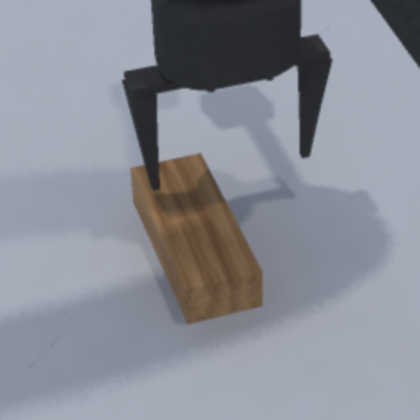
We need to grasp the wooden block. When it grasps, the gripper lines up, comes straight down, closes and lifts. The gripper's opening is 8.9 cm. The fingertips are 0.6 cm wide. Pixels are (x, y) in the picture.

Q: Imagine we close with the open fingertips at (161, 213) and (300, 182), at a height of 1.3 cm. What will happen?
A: A finger hits the wooden block on the way in.
